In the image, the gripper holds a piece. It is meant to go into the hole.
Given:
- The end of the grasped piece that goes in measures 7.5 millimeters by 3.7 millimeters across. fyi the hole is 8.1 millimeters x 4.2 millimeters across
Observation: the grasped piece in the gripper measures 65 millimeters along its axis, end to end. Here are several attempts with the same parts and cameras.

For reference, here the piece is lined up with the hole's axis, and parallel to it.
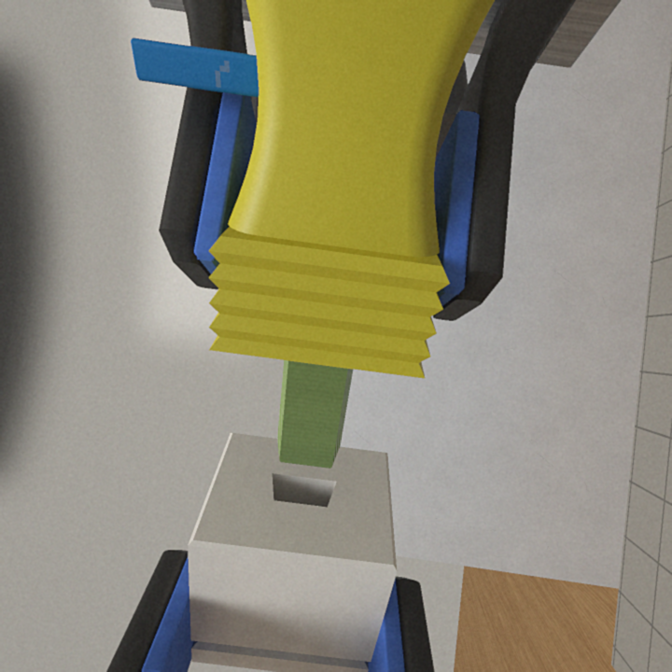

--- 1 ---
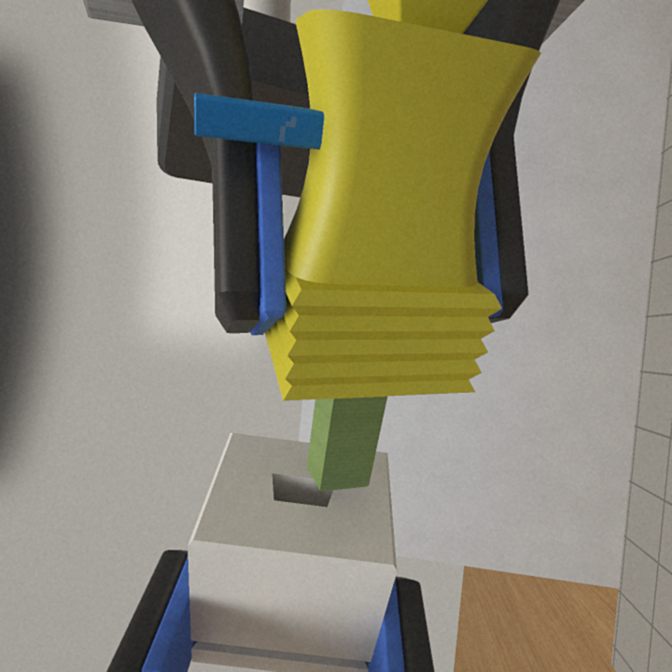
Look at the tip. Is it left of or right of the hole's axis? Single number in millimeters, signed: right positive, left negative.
4.2
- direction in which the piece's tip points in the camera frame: [-0.13, 0.89, 0.44]

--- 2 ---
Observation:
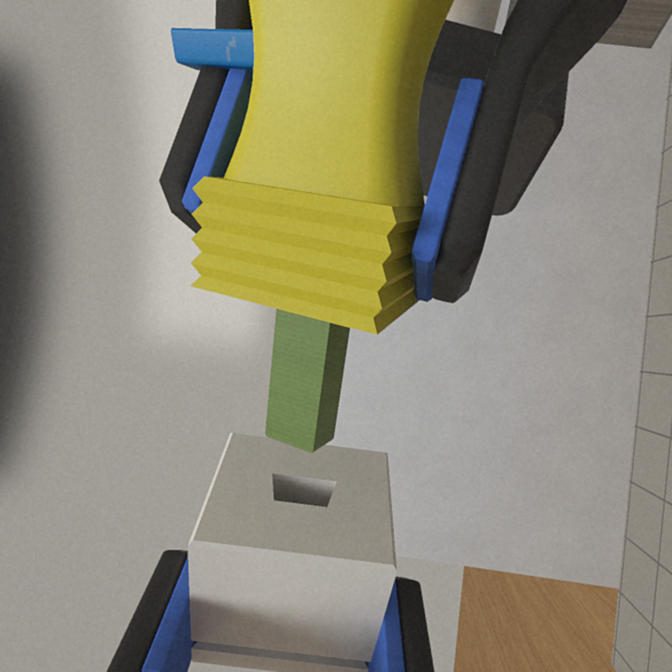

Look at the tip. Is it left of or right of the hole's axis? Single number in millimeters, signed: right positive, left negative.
-1.4

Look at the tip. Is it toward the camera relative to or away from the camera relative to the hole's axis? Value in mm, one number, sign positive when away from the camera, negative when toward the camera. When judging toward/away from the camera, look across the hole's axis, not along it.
-0.4
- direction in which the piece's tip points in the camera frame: [-0.13, 0.93, 0.33]
